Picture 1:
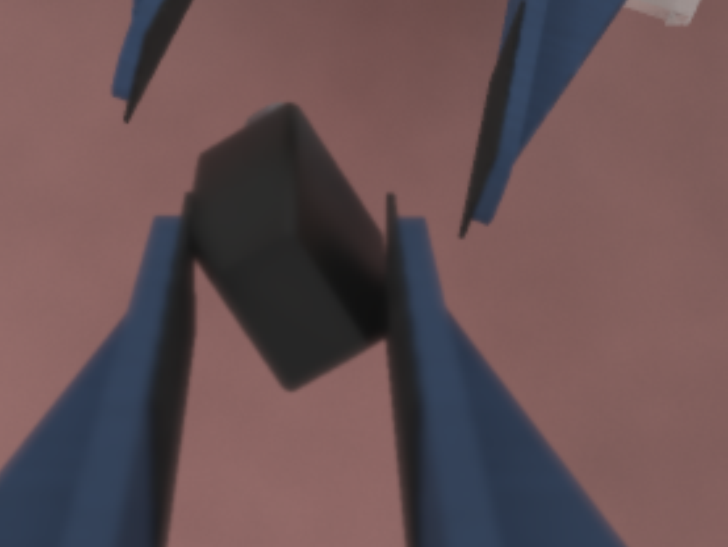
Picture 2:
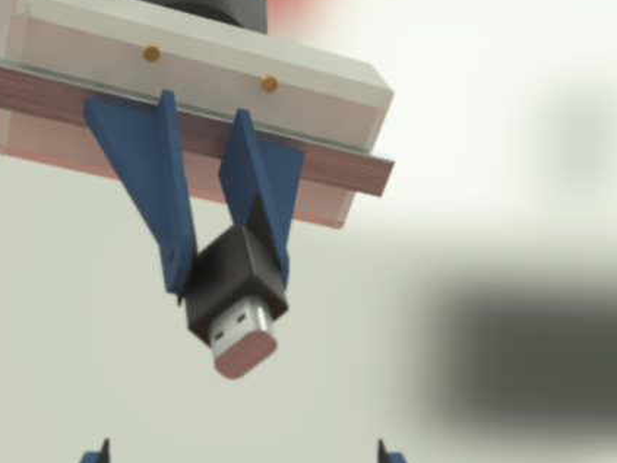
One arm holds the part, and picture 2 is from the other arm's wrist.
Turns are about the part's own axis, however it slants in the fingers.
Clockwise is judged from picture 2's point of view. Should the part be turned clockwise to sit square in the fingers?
no
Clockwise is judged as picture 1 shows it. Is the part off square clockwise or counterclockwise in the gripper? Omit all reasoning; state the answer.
counterclockwise
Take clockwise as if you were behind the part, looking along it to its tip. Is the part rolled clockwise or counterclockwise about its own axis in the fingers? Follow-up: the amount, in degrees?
counterclockwise, 32°
